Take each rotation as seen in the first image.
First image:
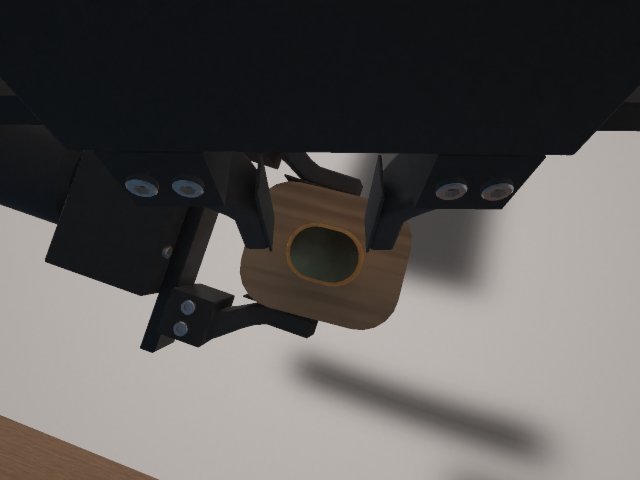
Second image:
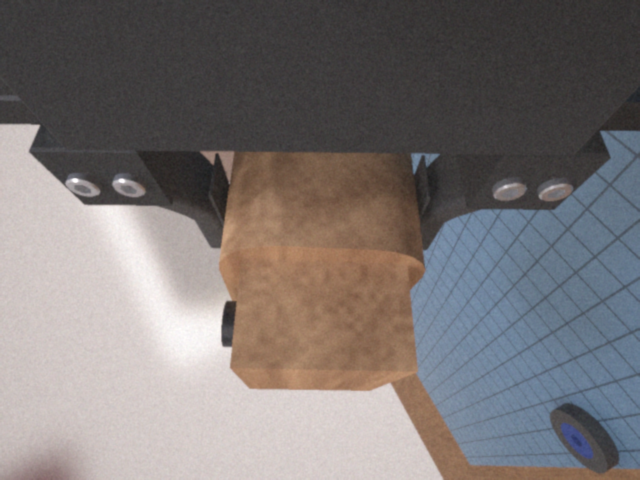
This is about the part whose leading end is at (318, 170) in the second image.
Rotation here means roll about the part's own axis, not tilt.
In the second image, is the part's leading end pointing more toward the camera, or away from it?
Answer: Away
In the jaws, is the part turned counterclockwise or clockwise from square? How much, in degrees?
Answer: Counterclockwise, 4.5°
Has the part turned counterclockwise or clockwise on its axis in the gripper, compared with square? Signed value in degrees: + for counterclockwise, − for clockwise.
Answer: 4.5
